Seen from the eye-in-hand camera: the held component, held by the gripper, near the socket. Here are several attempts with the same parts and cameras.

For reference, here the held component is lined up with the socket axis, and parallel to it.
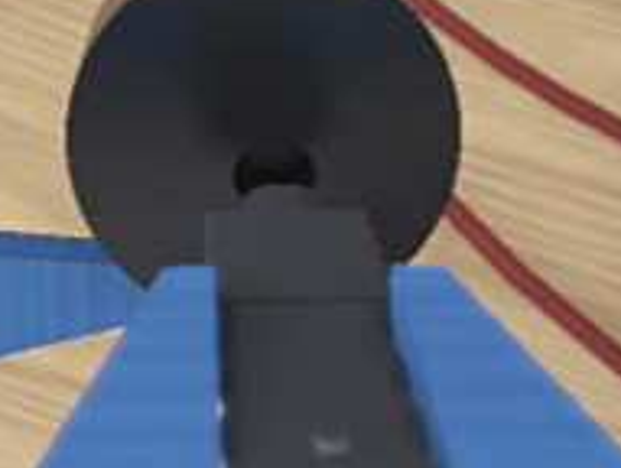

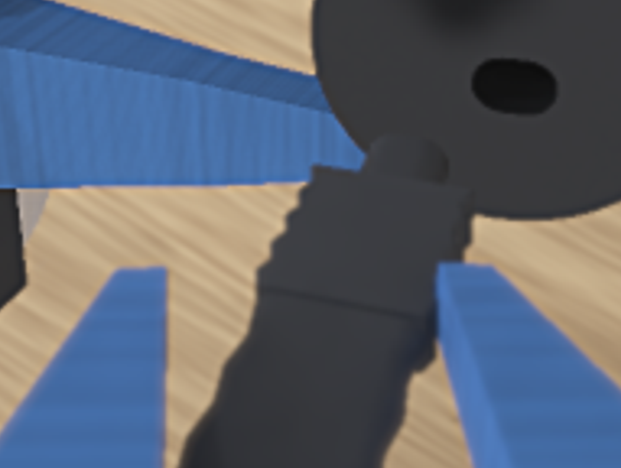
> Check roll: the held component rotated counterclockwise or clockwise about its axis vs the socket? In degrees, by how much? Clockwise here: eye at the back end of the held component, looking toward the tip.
0 degrees
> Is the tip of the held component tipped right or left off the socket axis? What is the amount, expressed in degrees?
right, 2 degrees
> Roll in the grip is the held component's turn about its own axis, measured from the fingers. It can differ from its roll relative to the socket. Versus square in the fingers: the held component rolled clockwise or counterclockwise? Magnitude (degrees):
counterclockwise, 2 degrees
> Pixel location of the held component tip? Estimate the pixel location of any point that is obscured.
(409,159)
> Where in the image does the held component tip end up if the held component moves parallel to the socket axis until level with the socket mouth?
(436,80)

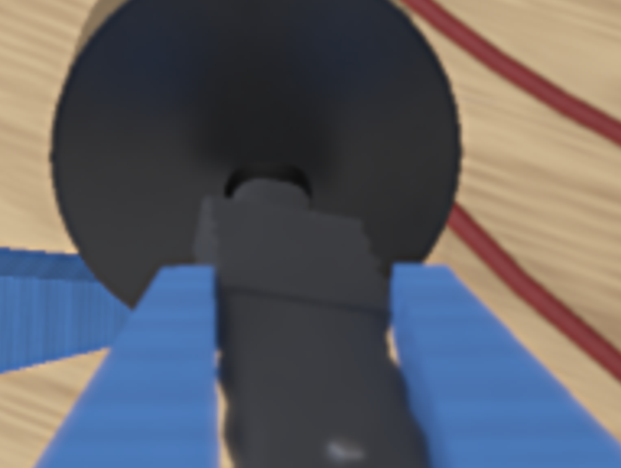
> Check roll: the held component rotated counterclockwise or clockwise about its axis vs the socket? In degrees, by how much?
clockwise, 11 degrees
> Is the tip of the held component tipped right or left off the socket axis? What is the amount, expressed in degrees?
left, 2 degrees
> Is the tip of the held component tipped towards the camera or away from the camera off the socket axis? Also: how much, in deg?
towards, 1 degree
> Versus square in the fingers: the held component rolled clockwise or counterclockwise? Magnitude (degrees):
clockwise, 11 degrees
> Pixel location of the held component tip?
(270,205)
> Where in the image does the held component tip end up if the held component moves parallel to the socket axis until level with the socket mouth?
(268,190)

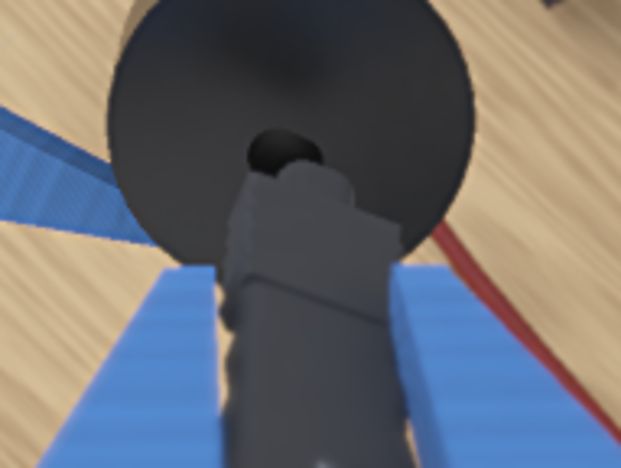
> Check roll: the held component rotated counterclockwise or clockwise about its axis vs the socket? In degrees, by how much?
counterclockwise, 5 degrees
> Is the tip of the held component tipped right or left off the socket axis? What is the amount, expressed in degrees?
right, 6 degrees
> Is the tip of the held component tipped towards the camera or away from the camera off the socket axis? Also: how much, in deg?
towards, 3 degrees
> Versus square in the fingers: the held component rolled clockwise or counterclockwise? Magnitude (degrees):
clockwise, 20 degrees
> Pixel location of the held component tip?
(314,189)
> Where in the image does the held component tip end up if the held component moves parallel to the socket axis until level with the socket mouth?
(298,127)

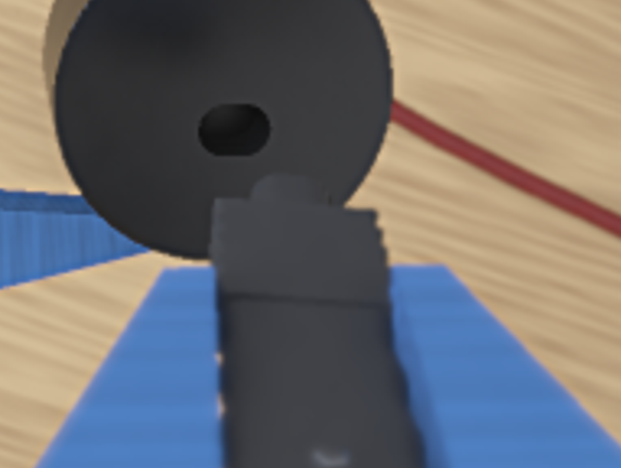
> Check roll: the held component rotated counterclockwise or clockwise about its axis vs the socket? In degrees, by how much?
clockwise, 1 degree
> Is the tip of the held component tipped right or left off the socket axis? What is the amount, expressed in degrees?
right, 11 degrees
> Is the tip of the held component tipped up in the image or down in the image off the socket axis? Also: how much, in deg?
up, 2 degrees
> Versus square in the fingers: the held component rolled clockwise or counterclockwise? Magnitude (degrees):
clockwise, 5 degrees
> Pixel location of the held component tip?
(289,199)
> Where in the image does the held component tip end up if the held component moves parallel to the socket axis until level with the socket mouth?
(229,109)

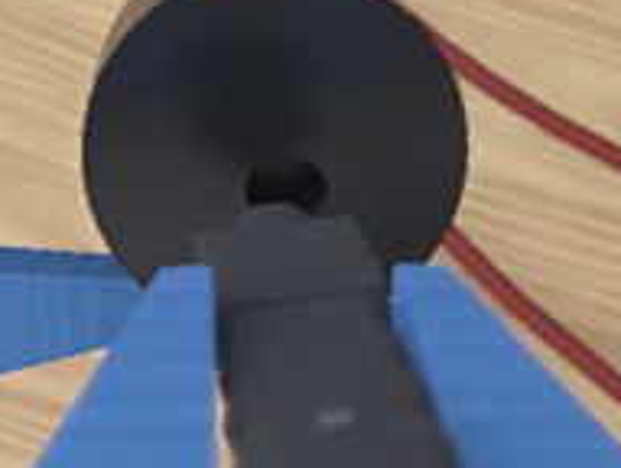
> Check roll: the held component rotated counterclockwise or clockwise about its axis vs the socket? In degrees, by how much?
counterclockwise, 6 degrees
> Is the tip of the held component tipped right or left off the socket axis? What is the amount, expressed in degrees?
left, 2 degrees
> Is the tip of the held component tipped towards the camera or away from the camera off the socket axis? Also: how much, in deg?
away, 3 degrees
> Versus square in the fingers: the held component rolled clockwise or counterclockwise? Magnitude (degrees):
counterclockwise, 6 degrees
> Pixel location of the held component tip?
(270,230)
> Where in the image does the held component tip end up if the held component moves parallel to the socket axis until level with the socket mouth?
(262,189)

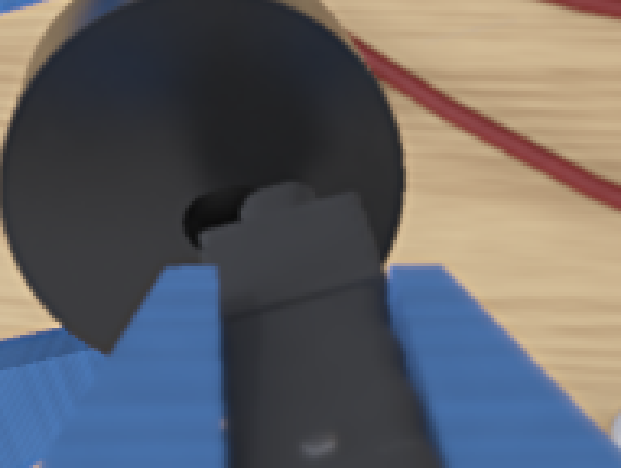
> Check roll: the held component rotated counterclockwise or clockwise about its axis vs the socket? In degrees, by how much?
clockwise, 2 degrees
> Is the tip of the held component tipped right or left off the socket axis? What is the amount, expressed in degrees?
right, 2 degrees
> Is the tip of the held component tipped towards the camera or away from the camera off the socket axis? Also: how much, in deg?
0 degrees
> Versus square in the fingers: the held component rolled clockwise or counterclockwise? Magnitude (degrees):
counterclockwise, 15 degrees
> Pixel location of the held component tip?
(280,210)
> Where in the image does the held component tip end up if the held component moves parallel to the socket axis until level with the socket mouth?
(275,191)
